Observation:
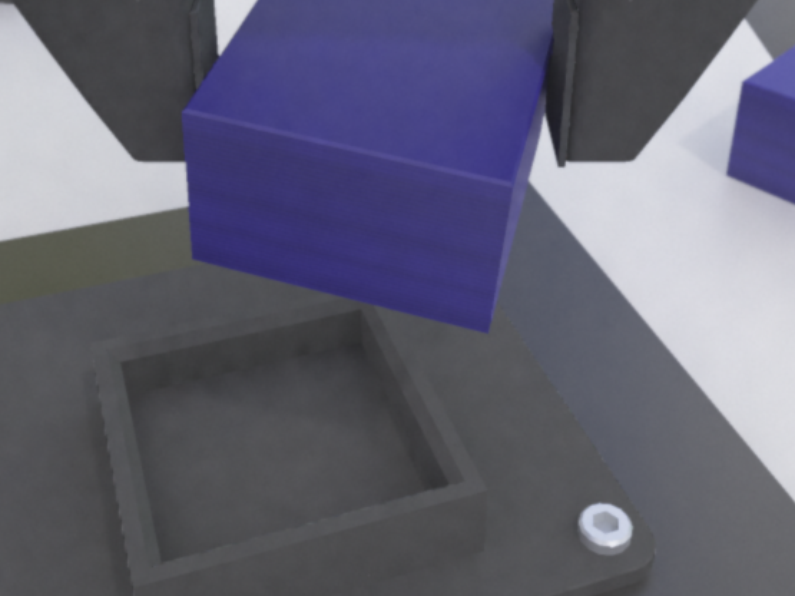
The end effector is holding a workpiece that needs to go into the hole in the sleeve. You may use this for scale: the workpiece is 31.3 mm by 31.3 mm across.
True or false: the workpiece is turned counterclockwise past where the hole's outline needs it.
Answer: False
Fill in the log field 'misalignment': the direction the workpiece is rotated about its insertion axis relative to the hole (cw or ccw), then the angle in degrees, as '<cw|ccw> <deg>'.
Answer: cw 34
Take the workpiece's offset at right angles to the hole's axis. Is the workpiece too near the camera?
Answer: No
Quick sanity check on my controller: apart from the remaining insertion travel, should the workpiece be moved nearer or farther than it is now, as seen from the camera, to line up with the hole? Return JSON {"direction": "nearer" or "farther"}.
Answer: {"direction": "nearer"}
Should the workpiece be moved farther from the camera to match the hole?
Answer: No
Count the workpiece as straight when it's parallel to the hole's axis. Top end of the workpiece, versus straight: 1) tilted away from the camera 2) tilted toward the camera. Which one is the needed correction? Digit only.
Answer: 1
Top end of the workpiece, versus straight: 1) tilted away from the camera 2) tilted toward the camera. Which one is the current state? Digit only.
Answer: 2
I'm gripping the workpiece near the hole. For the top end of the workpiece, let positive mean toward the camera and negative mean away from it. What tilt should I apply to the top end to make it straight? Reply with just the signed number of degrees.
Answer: -10
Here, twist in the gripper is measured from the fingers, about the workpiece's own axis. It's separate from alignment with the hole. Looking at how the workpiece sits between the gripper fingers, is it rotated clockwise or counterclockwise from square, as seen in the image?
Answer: Clockwise
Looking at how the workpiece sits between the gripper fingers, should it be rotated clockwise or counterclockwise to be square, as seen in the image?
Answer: Counterclockwise
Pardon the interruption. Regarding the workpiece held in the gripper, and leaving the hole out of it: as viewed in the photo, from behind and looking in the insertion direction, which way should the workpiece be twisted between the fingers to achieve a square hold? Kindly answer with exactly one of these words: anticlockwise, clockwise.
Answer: anticlockwise
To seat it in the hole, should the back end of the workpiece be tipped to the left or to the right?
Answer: left
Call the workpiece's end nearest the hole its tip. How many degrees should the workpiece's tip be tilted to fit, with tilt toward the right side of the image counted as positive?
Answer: 2°
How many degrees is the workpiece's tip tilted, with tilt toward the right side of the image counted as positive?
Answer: -2°
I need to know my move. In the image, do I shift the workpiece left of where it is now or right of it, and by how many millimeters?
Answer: Left of it, 12.9 mm
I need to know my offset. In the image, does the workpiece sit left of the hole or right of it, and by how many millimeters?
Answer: Right of it, 12.9 mm
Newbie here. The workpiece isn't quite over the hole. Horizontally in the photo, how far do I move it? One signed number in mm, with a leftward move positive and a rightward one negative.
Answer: +12.9 mm
